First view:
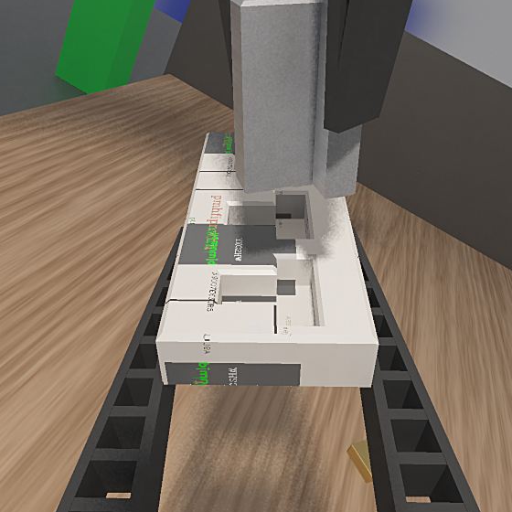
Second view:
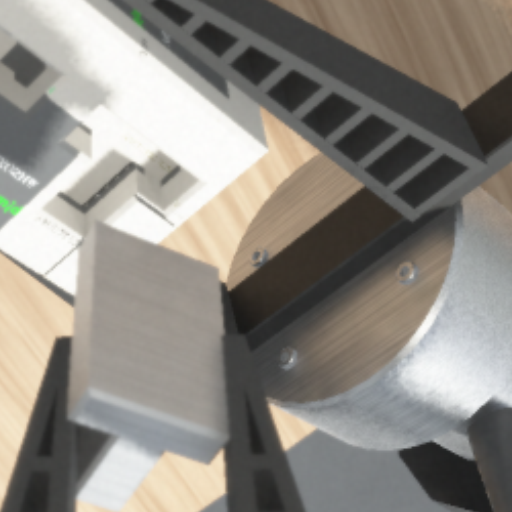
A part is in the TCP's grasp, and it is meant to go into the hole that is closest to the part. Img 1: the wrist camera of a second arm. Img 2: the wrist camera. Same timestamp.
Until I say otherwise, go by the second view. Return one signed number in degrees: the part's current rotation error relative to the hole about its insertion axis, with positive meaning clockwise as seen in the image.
-16.7

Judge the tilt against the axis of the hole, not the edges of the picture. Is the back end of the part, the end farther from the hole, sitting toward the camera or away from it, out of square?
Toward the camera

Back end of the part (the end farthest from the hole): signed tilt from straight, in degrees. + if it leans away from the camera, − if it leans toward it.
-2.1°

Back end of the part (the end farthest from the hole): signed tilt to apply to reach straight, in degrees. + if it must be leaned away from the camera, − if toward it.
2.1°

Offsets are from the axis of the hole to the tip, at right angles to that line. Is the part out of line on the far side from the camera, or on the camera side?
On the camera side, 3.1 mm.

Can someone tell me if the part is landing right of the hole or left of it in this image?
It's landing right of it.

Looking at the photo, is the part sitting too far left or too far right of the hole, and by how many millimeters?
Too far right, 3.0 mm

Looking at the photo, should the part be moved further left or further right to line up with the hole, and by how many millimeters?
Further left, 3.0 mm

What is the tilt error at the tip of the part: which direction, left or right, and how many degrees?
Right, 2.3°
